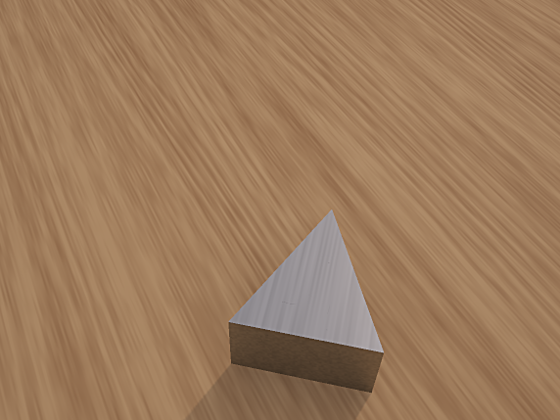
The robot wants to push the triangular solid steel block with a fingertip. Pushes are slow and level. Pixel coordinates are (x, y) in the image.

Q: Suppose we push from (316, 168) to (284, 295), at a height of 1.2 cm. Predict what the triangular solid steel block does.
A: It slides along with almost no turn.
